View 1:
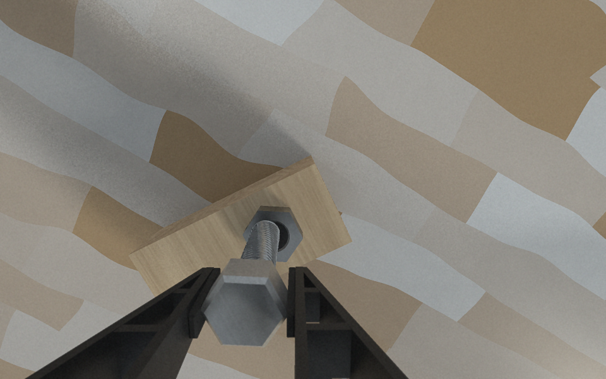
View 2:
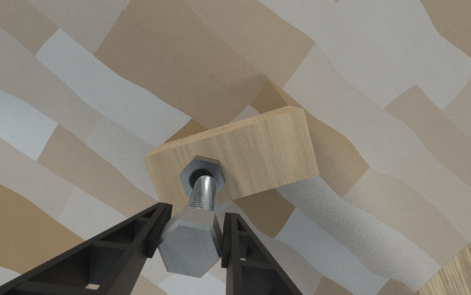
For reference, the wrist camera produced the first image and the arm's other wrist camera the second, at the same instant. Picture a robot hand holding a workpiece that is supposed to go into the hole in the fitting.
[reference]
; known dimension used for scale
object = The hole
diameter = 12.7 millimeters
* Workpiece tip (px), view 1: [265, 233]
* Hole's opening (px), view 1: [272, 236]
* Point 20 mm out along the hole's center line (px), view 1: [268, 255]
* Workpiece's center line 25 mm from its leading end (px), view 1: [259, 258]
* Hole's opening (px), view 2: [202, 180]
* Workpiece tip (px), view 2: [206, 185]
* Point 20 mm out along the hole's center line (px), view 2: [197, 194]
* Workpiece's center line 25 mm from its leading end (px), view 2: [201, 205]
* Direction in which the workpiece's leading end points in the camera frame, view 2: [-0.01, -0.20, 0.98]
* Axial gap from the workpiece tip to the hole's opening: 1.5 mm
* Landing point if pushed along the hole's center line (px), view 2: [206, 184]
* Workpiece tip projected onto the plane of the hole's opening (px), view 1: [266, 232]
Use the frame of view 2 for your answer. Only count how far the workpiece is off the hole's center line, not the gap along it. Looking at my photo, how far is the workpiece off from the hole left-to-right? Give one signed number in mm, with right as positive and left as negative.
+3.0 mm
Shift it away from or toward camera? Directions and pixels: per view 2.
Toward
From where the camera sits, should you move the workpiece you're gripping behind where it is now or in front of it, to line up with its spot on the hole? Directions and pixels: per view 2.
In front
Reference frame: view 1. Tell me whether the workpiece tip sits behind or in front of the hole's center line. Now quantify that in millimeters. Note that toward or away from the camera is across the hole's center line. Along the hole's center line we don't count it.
1.3 mm in front
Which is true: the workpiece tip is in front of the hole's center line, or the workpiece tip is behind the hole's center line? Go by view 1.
In front
